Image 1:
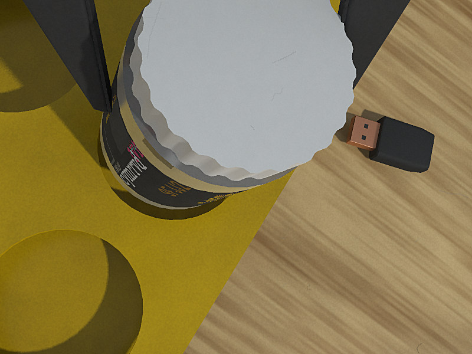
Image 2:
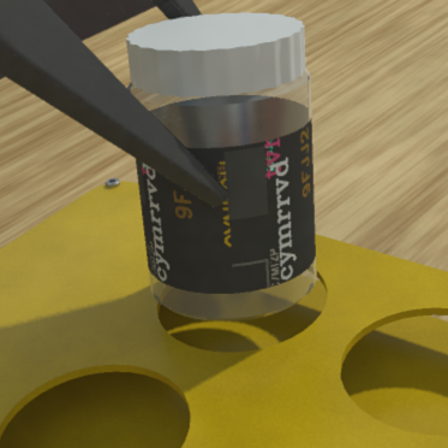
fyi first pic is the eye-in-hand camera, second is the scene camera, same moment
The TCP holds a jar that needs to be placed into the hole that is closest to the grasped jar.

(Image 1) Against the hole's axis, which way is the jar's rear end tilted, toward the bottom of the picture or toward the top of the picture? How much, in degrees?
Down, 2 deg

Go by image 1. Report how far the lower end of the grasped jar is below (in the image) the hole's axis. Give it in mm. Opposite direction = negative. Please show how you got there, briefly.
Leading end at [175, 136], hole at [174, 145]
Gap along the axis ≈ 5.3 mm
Pushed straight in, it lands at [174, 140]
Its miss has a component of 5.1 px toward the top of the picture
Scale that way ≈ 2.66 px/mm
Offset = 5.1 / 2.66 = 1.9 mm
Answer: -1.9

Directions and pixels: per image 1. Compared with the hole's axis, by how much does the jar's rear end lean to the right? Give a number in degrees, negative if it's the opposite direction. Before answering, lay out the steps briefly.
Leading end at [175, 136]
50 mm back along its center line: [215, 96]
If it were straight, that would be at [187, 87]
The difference has a component of 28.7 px to the right
At about 3.79 px/mm, that's 28.7 / 3.79 = 7.6 mm
Its rear end leans asin(7.6 / 50) = 9° that way, so its leading end points to the left
Answer: 9
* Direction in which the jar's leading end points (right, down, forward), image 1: [-0.33, 0.14, 0.94]
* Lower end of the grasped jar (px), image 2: [233, 284]
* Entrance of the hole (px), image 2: [241, 297]
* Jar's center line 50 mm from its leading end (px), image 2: [222, 130]
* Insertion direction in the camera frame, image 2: [0.12, 0.81, 0.57]
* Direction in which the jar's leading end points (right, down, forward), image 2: [0.07, 0.89, 0.44]
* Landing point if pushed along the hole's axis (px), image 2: [235, 298]

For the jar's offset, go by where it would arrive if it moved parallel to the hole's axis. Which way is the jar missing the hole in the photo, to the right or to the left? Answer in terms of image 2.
It's missing it to the left.

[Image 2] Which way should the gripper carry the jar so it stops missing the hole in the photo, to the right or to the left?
It should carry it to the right.
